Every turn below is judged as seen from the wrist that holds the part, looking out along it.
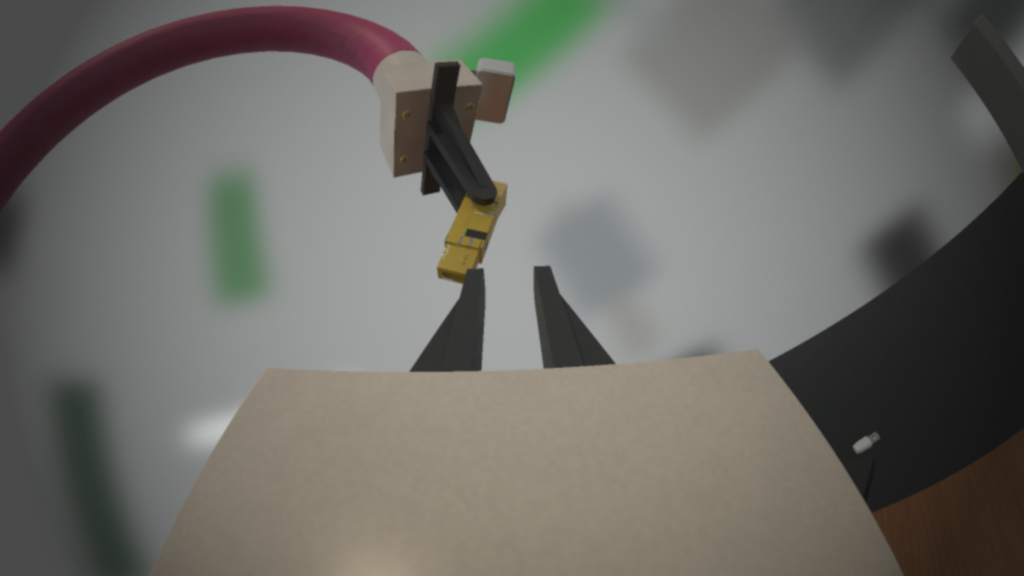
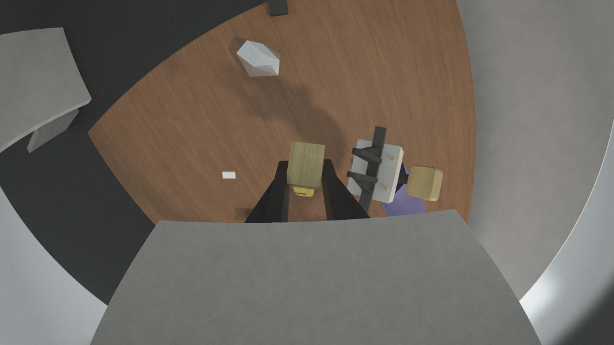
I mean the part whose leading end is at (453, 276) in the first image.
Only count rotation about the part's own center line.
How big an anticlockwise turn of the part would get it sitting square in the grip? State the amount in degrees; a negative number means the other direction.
10
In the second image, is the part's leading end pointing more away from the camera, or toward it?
away
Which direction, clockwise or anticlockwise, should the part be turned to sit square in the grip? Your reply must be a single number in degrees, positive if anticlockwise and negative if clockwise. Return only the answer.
10
